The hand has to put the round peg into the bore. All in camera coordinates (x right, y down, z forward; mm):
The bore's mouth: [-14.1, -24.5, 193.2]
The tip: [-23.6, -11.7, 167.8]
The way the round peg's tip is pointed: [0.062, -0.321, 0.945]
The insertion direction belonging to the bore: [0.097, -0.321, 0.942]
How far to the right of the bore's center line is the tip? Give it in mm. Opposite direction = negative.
-7
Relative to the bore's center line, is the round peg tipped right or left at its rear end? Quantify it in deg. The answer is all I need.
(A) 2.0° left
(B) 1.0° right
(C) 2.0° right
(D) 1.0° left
C
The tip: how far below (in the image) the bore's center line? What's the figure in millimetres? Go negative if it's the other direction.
4
